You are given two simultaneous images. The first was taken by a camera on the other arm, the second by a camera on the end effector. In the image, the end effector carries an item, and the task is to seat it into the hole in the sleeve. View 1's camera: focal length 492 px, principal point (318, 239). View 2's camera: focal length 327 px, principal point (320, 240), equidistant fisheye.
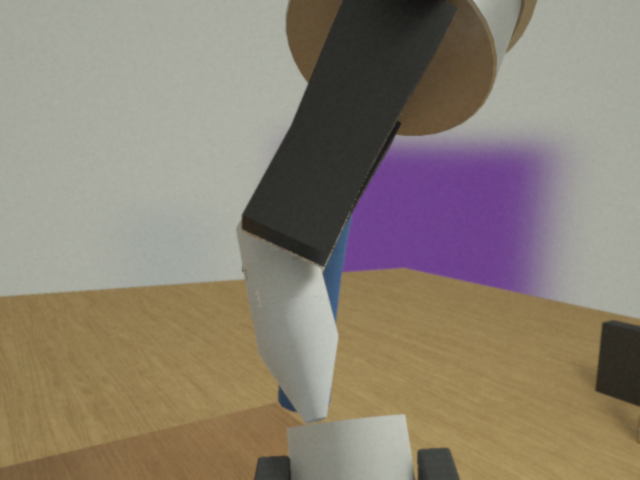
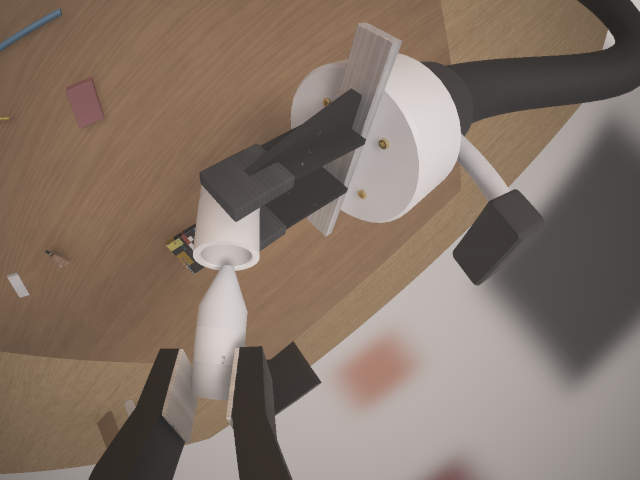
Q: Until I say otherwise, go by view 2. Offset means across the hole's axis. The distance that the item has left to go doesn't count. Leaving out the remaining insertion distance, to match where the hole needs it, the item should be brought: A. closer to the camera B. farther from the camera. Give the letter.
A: A
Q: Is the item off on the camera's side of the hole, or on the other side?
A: the other side
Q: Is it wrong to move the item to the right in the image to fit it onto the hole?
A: Yes
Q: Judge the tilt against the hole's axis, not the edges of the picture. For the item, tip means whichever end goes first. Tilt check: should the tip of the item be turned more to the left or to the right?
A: left
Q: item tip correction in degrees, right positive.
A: -5
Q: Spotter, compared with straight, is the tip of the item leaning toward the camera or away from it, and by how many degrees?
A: Toward the camera, 8°
